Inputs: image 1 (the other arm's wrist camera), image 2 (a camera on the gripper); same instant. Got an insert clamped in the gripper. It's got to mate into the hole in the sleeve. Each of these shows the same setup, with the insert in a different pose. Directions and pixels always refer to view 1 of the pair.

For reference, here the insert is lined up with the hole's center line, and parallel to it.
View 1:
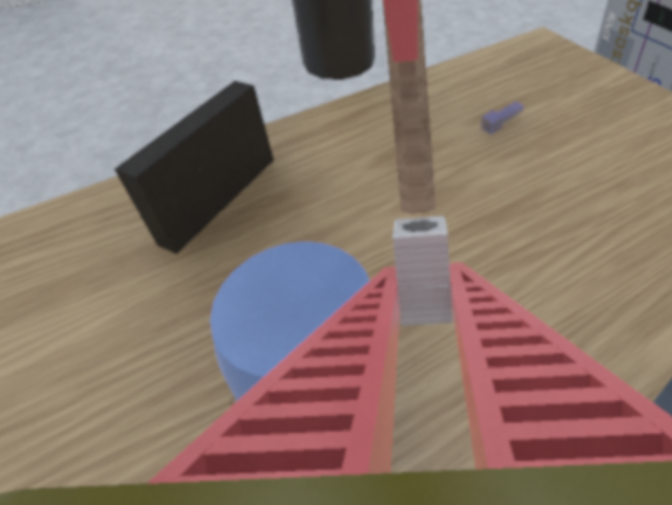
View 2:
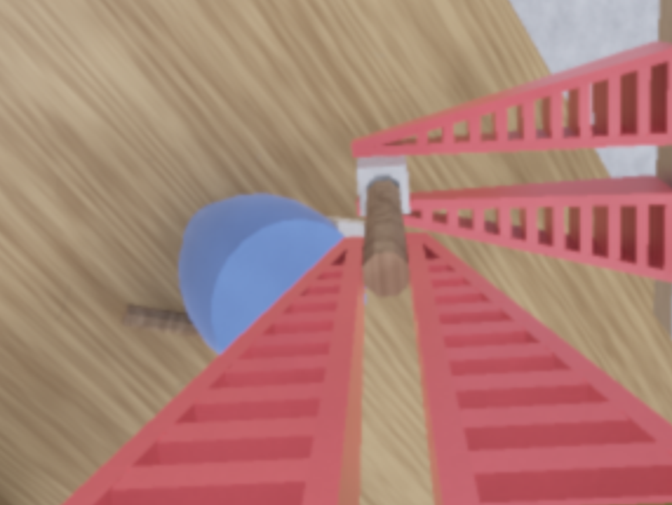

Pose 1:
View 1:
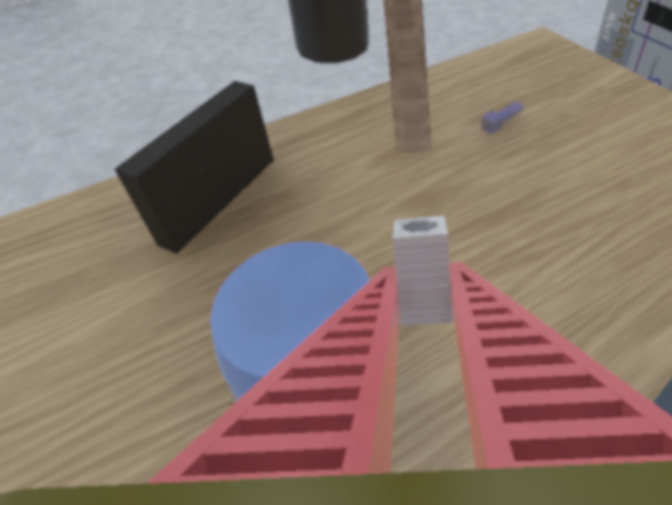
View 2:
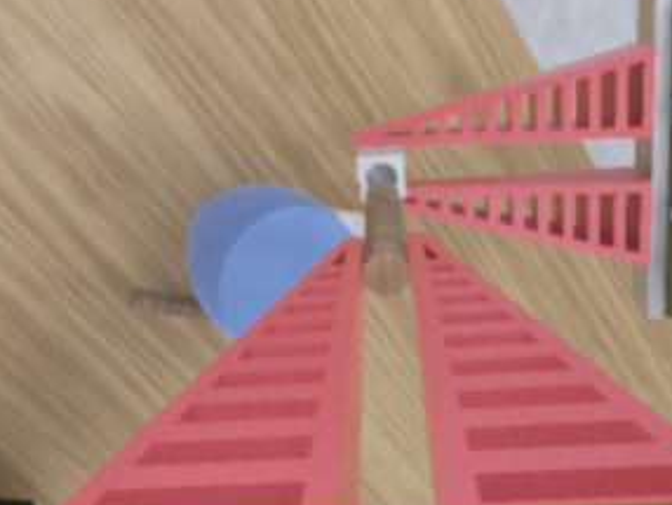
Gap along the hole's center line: 22.1 mm
